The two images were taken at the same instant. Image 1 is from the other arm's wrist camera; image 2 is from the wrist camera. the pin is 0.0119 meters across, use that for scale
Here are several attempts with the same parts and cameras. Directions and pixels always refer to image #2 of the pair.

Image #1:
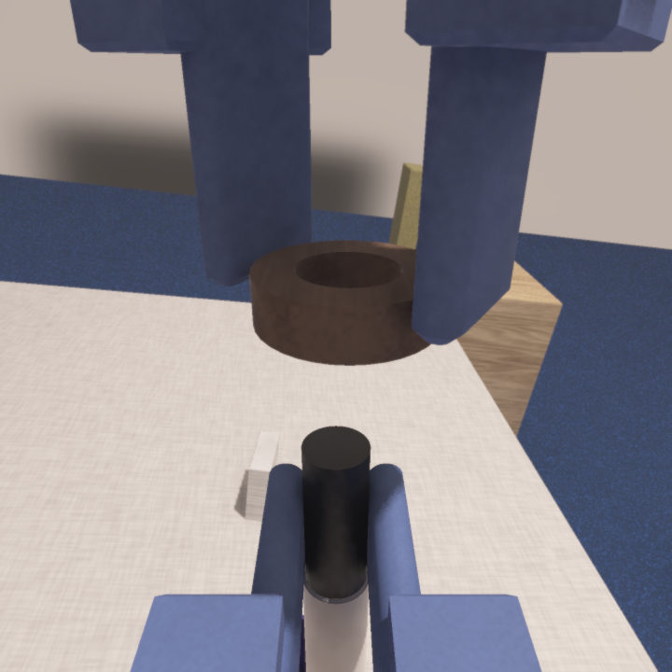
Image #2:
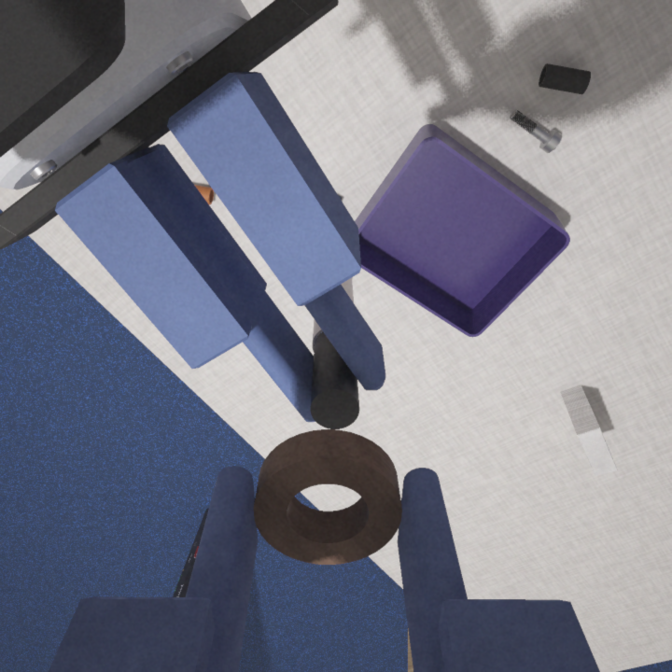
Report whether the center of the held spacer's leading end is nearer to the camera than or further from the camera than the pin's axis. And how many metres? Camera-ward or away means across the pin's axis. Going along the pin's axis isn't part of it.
further, 0.0010 m

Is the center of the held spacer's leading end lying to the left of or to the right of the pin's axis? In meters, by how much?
left, 0.0014 m
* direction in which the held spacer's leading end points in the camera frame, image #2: [0.00, -0.48, 0.88]
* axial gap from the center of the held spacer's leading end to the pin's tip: 0.0236 m

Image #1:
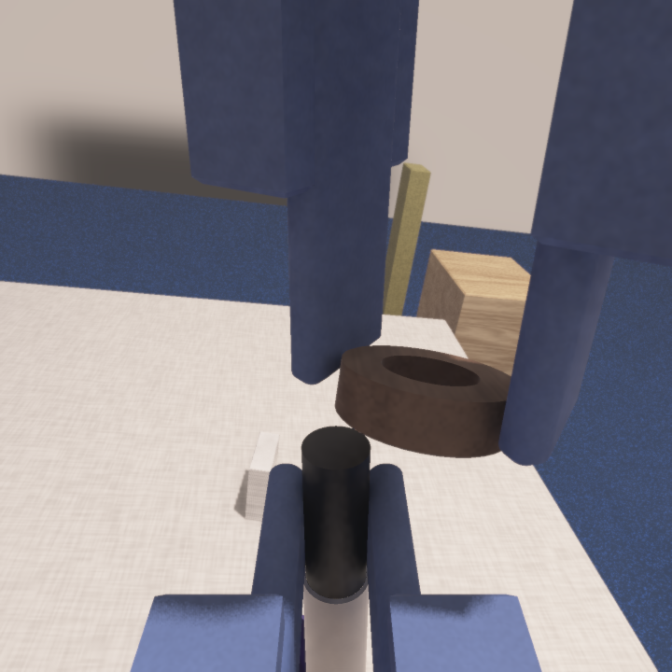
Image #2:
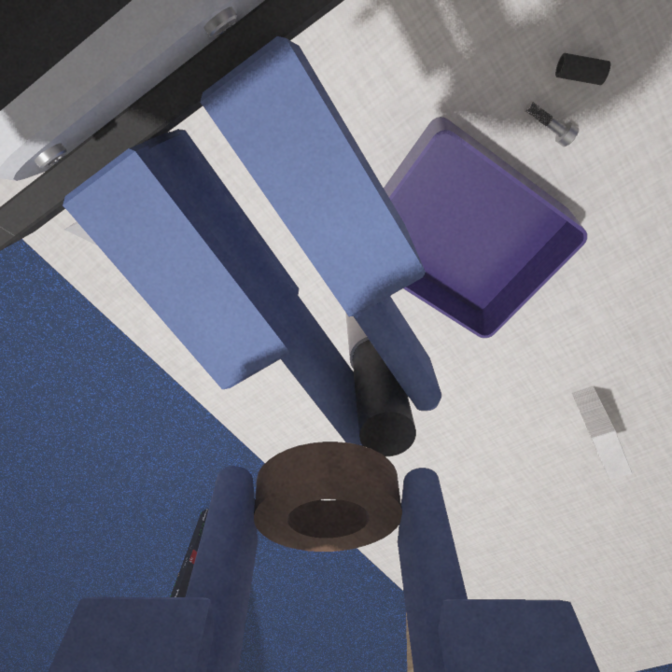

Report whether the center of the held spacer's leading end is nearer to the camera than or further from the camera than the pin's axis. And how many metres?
further, 0.0044 m

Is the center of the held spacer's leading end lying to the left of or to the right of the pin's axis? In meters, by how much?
left, 0.0131 m
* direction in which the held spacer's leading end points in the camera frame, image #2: [-0.03, -0.70, 0.71]
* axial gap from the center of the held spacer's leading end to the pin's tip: 0.0073 m

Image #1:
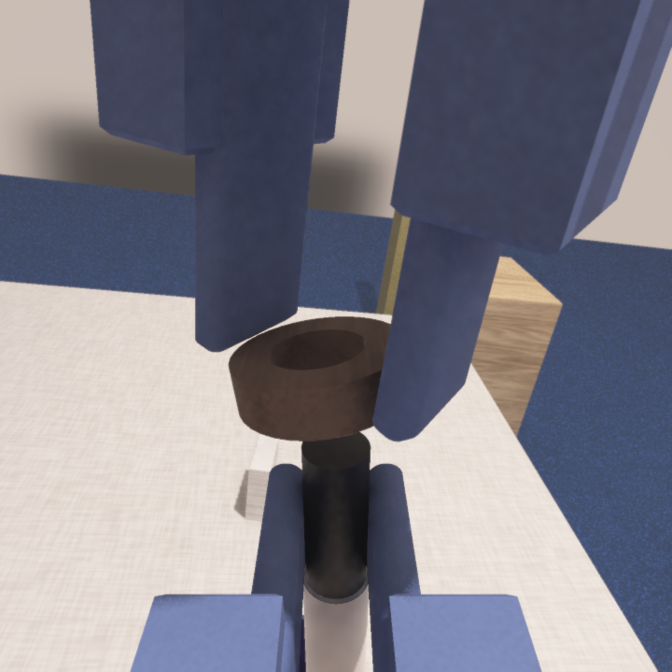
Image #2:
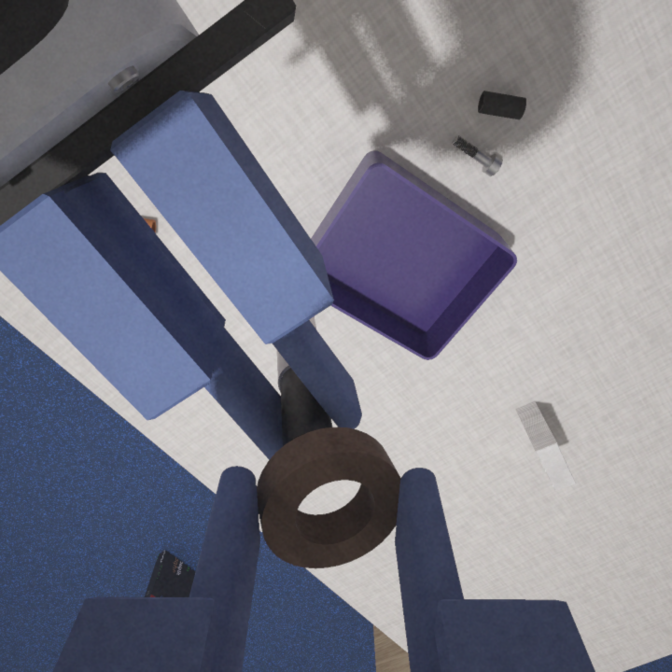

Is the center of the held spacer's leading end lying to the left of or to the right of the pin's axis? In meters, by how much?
right, 0.0023 m
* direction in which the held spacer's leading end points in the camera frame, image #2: [-0.26, -0.42, 0.87]
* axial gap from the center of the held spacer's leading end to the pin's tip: 0.0098 m

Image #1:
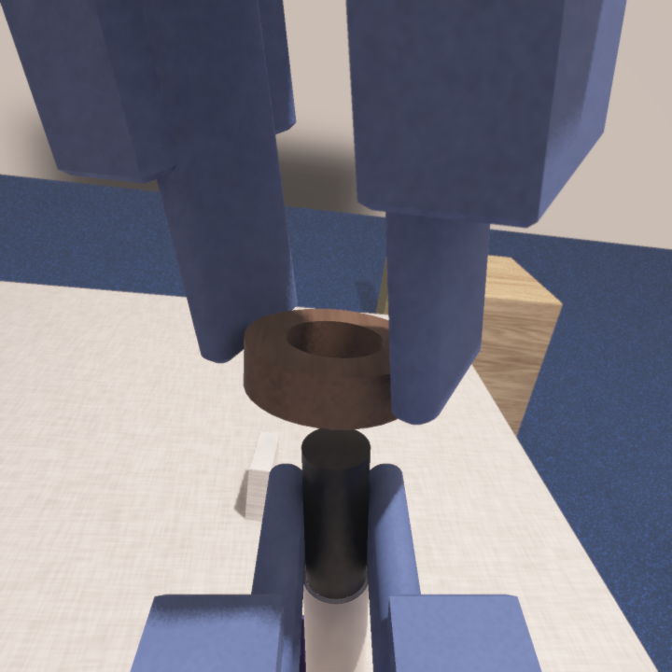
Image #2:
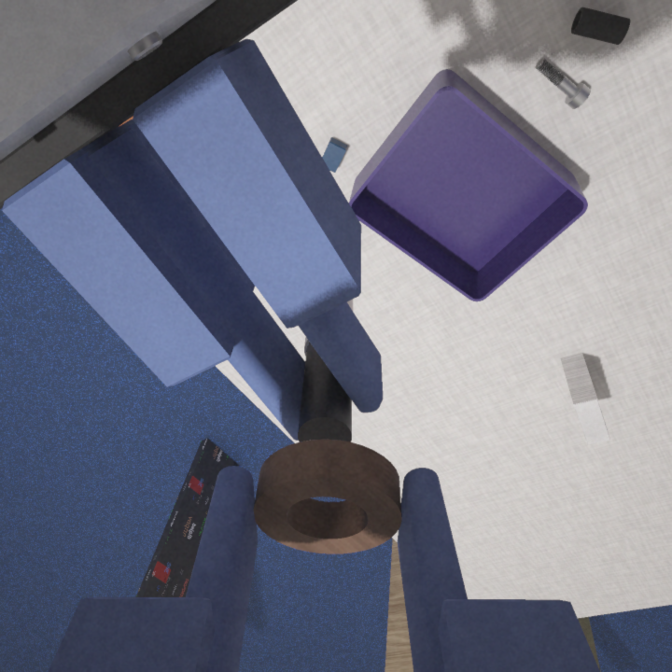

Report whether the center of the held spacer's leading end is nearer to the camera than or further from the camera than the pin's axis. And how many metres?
further, 0.0005 m

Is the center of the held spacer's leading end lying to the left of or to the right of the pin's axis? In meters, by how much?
right, 0.0013 m
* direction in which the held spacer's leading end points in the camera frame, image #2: [0.04, -0.67, 0.74]
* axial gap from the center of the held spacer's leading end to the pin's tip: 0.0115 m

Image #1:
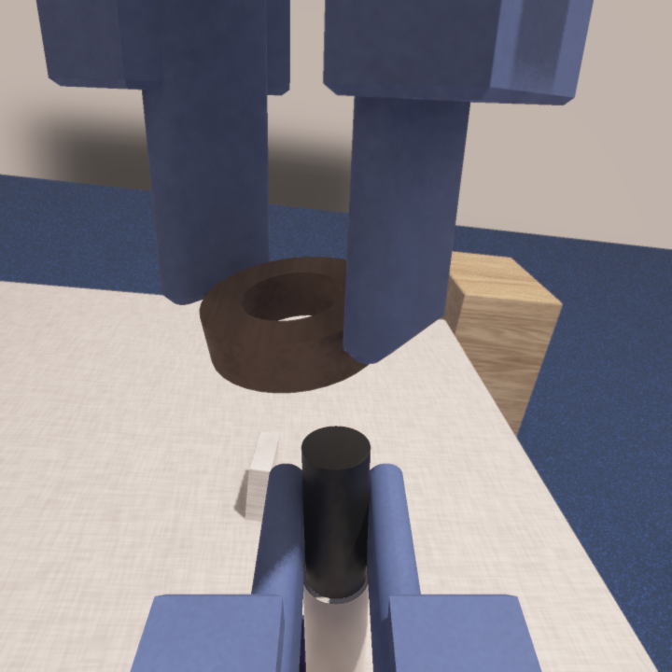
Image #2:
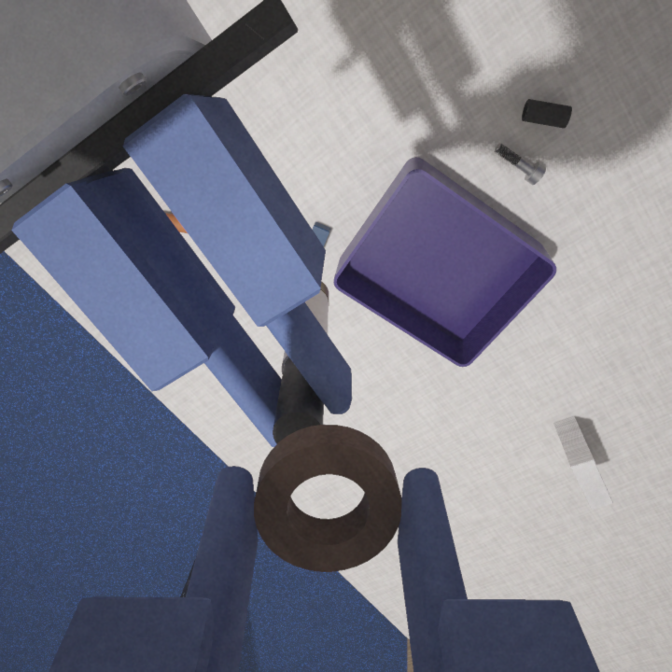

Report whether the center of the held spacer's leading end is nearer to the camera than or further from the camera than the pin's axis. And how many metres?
nearer, 0.0005 m

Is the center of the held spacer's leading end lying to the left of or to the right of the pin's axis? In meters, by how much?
right, 0.0071 m
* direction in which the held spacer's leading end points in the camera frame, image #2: [-0.04, -0.30, 0.95]
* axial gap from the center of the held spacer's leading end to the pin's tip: 0.0184 m
